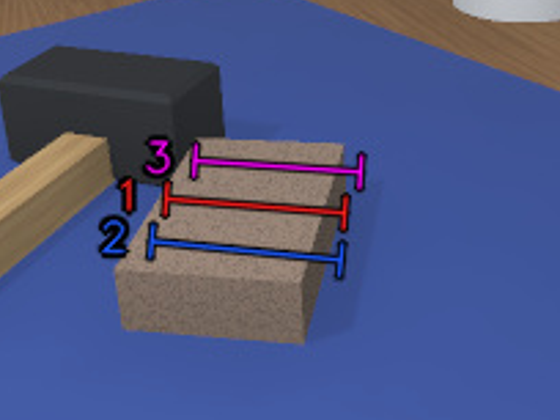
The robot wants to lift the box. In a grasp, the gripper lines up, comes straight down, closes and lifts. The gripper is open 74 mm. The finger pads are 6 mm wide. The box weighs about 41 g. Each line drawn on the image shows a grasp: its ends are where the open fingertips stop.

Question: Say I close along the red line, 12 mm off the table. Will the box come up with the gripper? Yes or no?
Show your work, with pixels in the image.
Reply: Open fingertips: (166, 198) and (344, 213)
Way in: clear.
The fingers overlap it by 12 mm from their tips.
Width at the pads: 64 mm
Once gripped, the pads press on it head-on.
Weight: about 41 g
Center of mass: (243, 228), 17 mm horizontally from the middle of where it's gripped
The pads can hold that.
Answer: Yes
